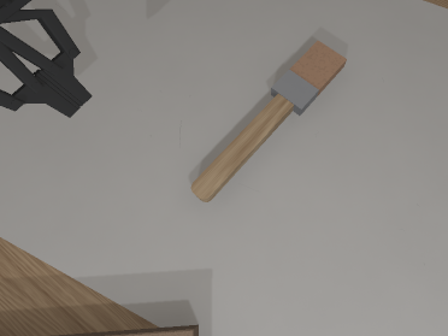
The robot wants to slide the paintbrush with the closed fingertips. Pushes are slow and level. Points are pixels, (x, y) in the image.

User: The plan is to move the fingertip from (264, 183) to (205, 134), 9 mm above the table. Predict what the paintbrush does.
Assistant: It slides, and turns clockwise by about 30° (seen from above).
